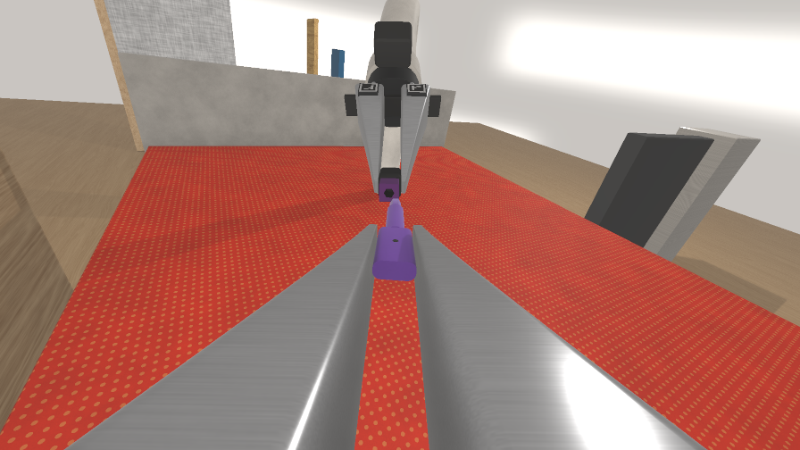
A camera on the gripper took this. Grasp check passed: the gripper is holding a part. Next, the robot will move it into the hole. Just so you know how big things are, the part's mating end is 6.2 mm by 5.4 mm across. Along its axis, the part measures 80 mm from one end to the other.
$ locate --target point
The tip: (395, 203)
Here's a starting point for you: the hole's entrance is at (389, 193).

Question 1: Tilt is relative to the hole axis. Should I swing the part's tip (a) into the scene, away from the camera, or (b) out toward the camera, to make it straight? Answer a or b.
b
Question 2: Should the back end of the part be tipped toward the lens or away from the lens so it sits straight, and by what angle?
Away from the lens, 2°
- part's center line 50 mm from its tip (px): (394, 235)
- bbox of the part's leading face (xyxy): [390, 198, 400, 207]
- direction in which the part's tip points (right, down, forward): [0.01, -0.33, 0.94]
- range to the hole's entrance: 18.3 cm
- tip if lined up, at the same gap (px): (388, 200)
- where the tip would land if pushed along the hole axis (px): (395, 195)
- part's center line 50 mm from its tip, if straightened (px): (394, 238)
